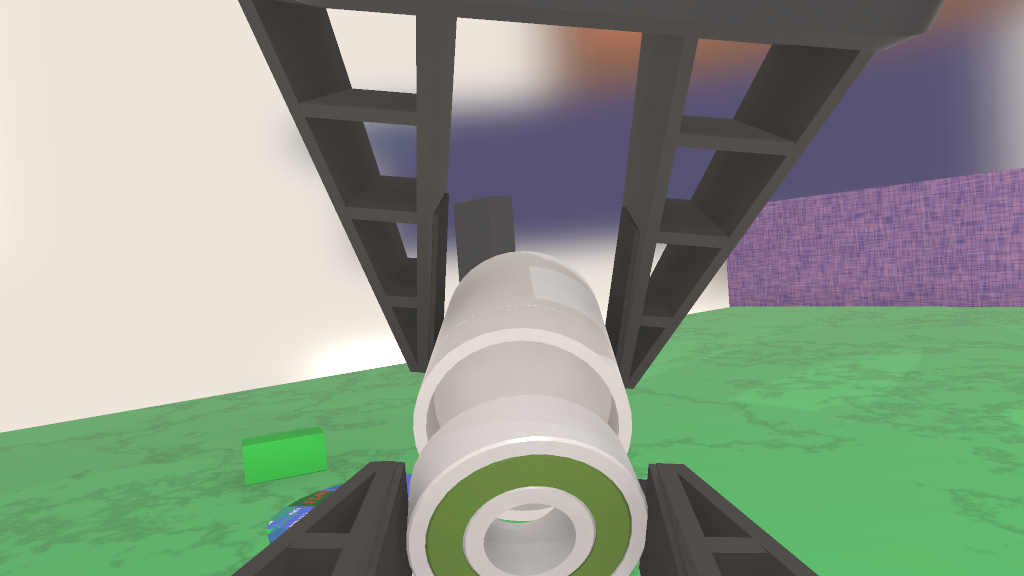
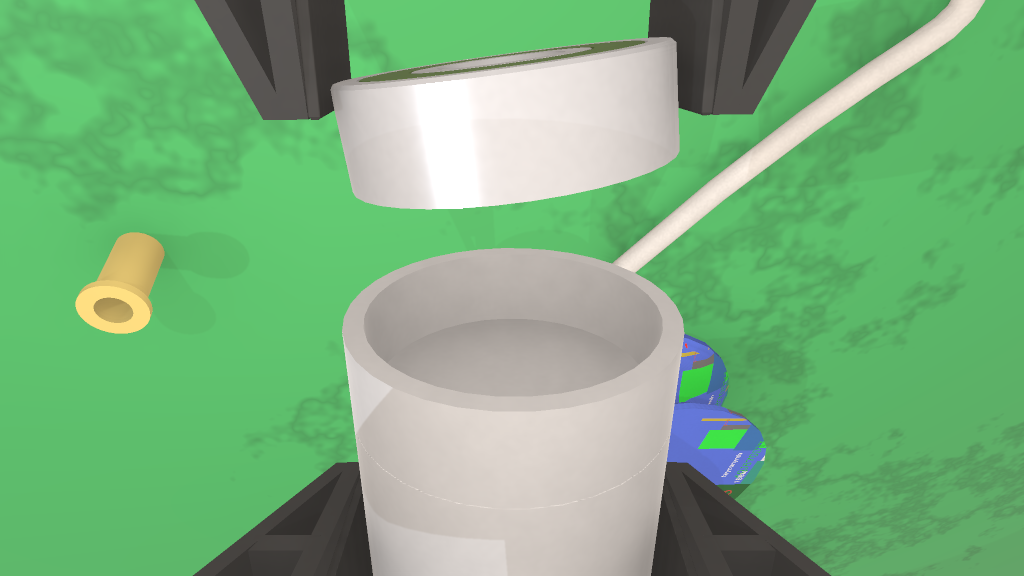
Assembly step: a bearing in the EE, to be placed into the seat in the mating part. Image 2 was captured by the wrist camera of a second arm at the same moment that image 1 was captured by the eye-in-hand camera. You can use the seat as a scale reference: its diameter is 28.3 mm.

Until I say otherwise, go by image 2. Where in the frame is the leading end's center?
(514, 163)
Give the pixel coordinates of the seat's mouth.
(513, 310)
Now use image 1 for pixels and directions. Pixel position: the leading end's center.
(521, 490)
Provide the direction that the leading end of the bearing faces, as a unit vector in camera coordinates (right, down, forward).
[-0.10, -0.38, 0.92]
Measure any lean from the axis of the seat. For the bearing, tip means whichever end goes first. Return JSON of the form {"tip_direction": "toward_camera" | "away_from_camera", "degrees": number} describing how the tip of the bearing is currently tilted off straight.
{"tip_direction": "toward_camera", "degrees": 4}
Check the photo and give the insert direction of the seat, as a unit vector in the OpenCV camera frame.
[0.02, -0.31, 0.95]
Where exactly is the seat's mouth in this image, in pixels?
(522, 429)
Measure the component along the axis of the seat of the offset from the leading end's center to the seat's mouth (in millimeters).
14.5 mm
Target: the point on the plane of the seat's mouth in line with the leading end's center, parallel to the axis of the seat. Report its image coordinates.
(522, 429)
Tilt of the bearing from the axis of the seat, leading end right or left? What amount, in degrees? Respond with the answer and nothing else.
Left, 7°
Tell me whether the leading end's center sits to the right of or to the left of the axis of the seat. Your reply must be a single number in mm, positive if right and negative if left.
0.0
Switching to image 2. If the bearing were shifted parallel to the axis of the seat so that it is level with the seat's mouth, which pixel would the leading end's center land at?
(513, 310)
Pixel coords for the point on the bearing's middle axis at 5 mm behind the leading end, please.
(506, 103)
